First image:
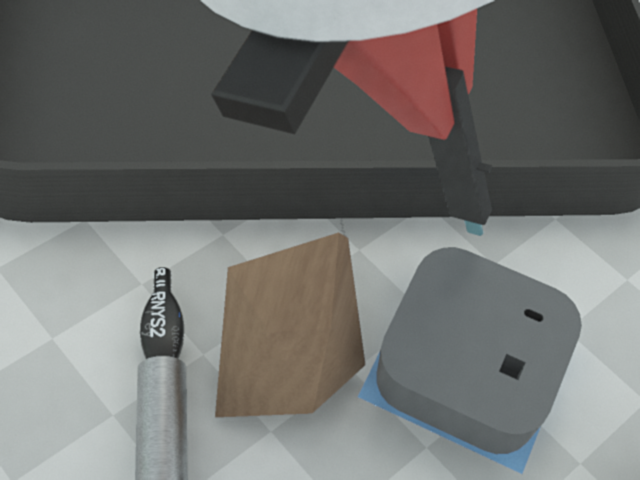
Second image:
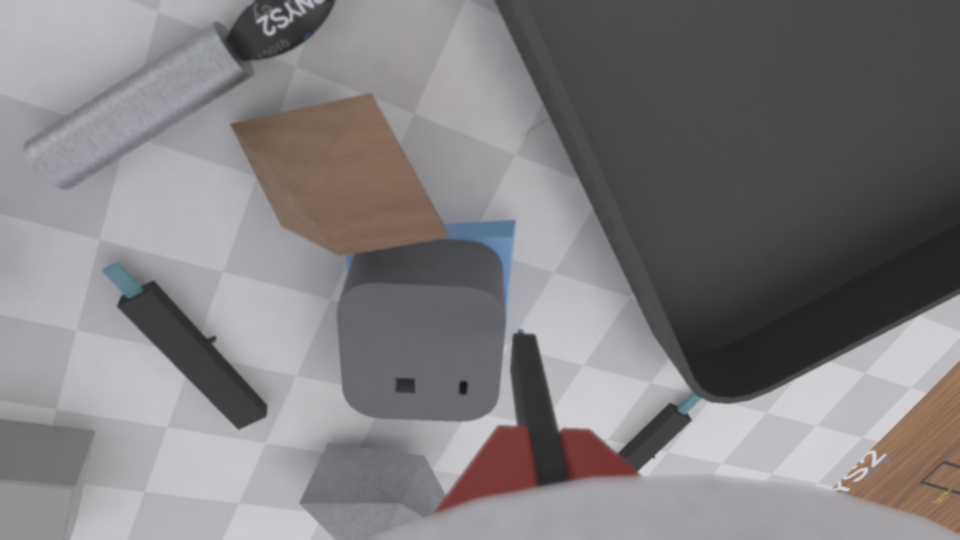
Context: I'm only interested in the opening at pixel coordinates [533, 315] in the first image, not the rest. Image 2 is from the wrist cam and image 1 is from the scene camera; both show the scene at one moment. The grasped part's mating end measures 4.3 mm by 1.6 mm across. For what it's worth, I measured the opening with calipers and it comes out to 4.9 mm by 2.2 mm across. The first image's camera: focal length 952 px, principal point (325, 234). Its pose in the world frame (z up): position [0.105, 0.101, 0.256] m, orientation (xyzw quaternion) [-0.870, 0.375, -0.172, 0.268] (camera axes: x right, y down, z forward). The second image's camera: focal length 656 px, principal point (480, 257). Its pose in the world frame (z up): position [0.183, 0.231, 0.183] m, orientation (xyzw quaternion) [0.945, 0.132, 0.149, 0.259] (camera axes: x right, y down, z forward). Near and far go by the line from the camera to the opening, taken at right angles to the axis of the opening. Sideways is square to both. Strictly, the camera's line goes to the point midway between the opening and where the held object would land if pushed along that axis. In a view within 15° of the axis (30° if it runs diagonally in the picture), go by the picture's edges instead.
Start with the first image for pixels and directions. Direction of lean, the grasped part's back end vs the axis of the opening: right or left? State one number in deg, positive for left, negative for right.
16
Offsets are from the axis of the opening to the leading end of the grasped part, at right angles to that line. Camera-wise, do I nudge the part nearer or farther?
nearer
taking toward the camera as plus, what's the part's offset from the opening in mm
-11.9 mm
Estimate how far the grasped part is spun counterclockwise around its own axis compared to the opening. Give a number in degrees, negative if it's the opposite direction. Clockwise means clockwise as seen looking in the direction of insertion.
0
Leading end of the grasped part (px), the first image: (475, 231)
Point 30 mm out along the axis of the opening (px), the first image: (562, 264)
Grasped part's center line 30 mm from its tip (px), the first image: (458, 159)
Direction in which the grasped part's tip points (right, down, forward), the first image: [0.25, 0.52, 0.81]
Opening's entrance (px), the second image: (463, 387)
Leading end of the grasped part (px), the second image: (520, 337)
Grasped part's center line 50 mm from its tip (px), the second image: (543, 466)
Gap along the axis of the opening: 5.1 mm
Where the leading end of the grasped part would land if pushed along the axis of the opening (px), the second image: (518, 323)
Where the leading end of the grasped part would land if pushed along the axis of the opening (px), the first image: (472, 240)
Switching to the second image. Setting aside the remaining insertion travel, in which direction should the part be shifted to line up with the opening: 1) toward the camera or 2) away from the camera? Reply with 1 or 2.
2
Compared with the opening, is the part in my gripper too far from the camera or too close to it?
It's too close to the camera.
